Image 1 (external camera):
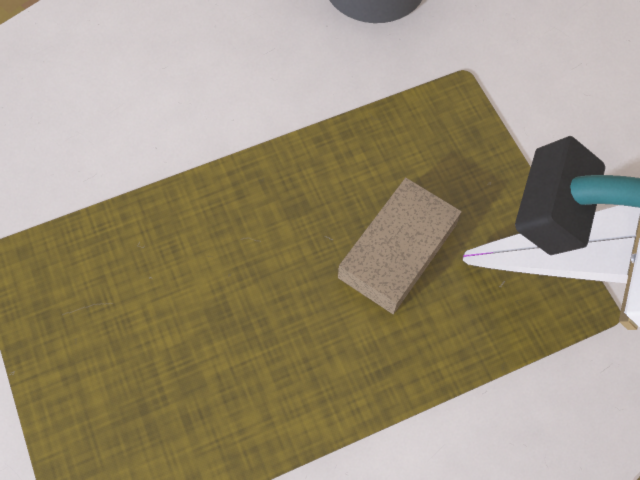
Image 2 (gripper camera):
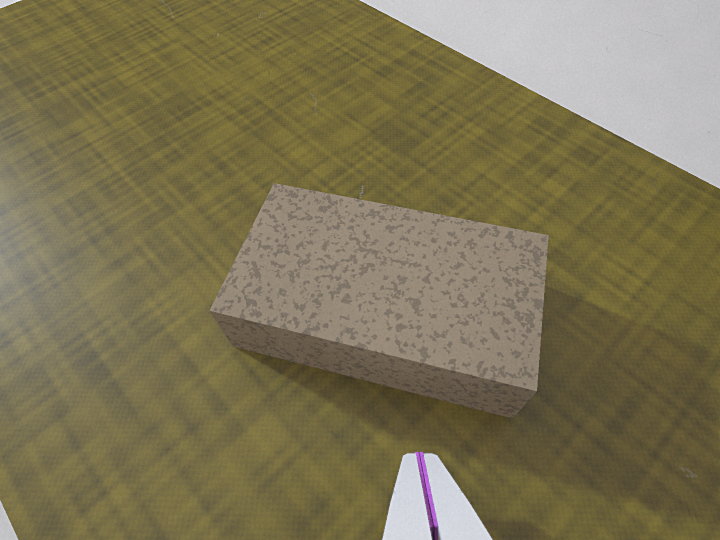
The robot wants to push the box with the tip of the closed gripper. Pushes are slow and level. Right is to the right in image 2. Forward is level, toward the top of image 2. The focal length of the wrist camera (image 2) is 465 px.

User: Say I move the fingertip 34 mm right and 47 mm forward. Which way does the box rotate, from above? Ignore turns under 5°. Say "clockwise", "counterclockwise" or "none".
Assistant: counterclockwise

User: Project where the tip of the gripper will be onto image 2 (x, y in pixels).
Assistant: (530, 281)

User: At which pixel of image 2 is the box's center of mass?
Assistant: (384, 292)

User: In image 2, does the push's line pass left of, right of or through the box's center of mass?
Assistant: Right of it

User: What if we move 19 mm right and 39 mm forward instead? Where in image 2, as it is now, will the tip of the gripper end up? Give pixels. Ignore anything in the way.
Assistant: (479, 307)
